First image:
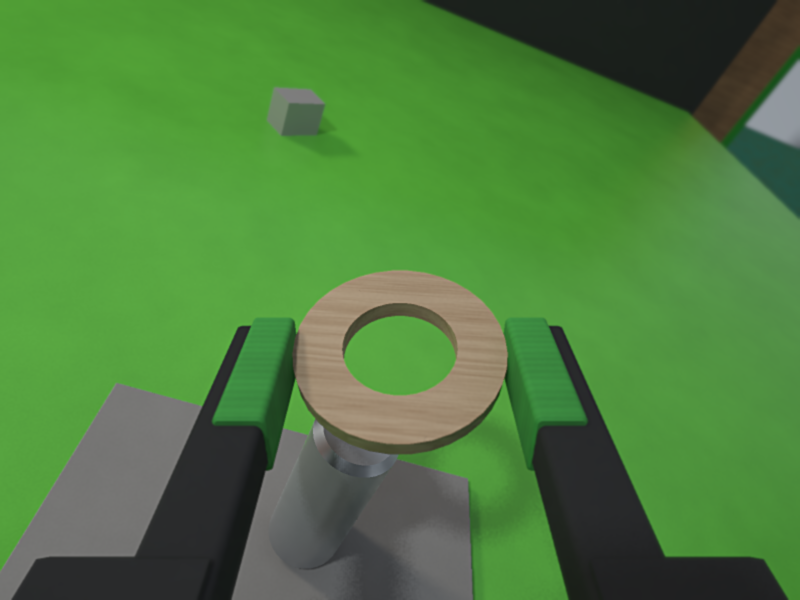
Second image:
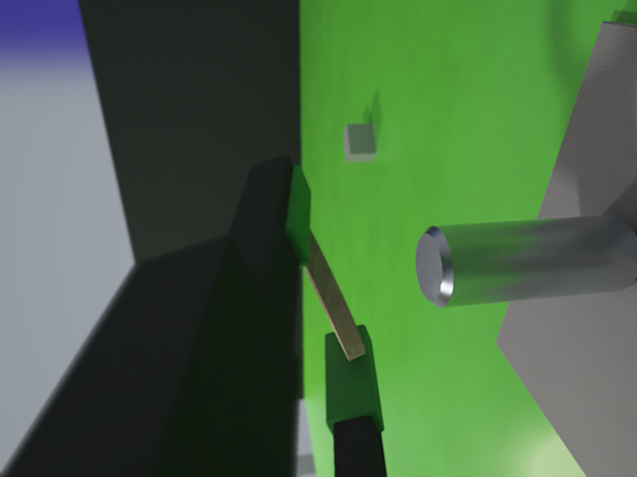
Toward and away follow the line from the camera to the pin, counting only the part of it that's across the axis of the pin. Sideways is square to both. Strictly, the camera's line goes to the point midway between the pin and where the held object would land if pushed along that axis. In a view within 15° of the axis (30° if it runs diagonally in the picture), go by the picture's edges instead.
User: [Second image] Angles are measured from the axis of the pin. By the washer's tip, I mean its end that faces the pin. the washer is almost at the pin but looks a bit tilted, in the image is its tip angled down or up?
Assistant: its tip is angled up.

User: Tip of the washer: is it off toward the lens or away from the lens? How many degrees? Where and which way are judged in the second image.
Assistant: Toward the lens, 6°

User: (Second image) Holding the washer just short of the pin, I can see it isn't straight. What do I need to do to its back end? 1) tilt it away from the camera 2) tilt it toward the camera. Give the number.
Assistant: 2

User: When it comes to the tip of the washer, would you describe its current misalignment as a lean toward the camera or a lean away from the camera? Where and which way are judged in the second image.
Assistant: Toward
